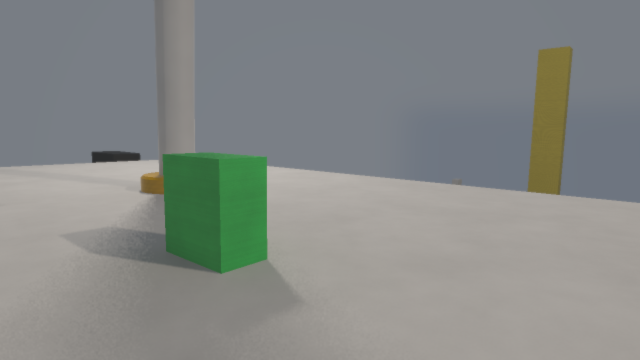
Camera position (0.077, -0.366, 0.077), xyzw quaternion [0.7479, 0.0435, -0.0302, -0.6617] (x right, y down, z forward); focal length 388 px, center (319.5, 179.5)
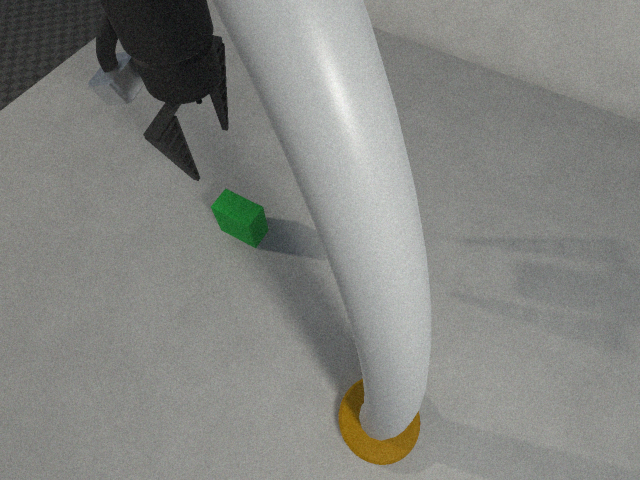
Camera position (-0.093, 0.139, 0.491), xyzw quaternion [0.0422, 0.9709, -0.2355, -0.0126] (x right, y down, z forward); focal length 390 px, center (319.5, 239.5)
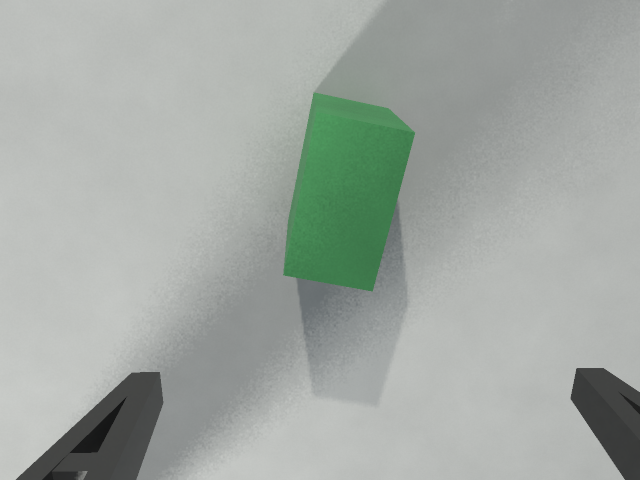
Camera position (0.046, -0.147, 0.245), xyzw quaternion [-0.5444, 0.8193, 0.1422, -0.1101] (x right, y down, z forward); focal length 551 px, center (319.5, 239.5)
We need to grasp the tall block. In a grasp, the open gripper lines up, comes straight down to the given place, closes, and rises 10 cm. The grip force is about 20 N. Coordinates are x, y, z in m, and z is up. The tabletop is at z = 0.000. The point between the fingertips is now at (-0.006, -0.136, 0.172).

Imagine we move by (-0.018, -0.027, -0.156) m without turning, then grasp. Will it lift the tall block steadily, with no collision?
No

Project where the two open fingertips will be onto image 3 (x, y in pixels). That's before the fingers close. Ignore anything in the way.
(327, 177) and (478, 177)

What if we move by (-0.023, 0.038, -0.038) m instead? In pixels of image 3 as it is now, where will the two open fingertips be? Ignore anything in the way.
(106, 416) and (374, 413)
